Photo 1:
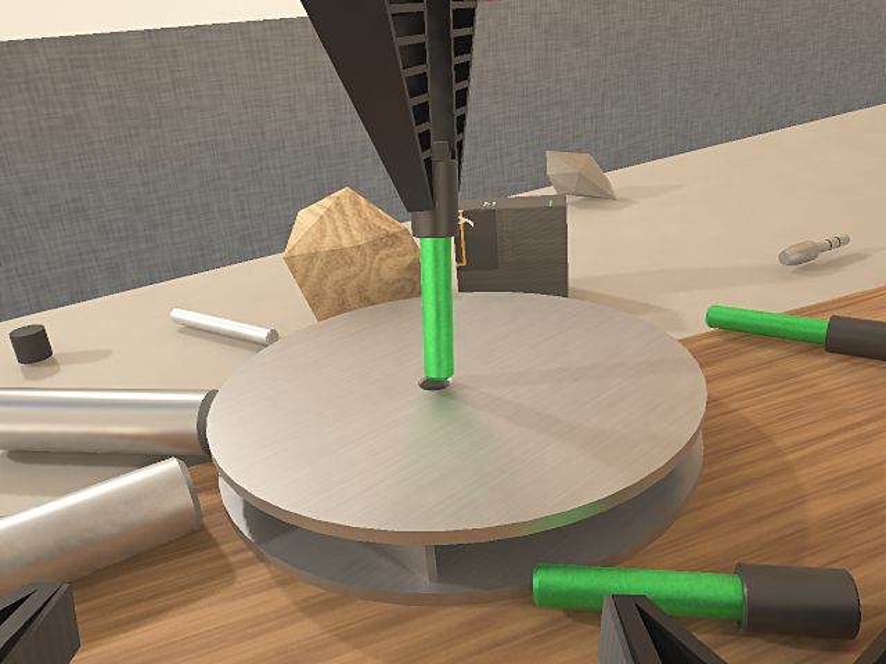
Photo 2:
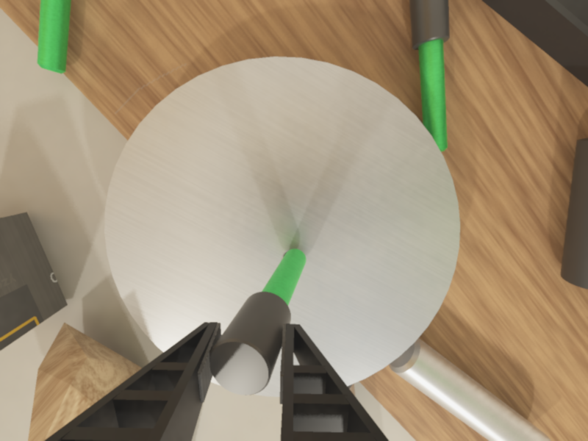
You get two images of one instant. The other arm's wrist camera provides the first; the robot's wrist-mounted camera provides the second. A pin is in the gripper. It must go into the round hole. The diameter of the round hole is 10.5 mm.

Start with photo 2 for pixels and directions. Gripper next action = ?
Swing the pin's back end 11° right, pivoting on its leading end. Move the pin 1 mm left and 2 mm away from the camera. Then guide it straight in.
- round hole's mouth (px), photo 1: [434, 382]
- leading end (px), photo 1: [439, 377]
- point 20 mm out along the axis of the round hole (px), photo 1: [429, 329]
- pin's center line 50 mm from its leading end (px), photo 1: [435, 230]
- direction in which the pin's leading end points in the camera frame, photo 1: [0.02, 0.97, 0.23]
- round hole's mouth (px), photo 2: [293, 260]
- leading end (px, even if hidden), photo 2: [295, 258]
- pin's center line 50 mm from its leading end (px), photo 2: [265, 316]
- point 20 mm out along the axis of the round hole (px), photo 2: [293, 278]
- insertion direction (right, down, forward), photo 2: [0.01, -0.24, 0.97]
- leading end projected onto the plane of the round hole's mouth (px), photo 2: [295, 256]
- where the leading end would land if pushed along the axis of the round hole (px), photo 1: [439, 384]
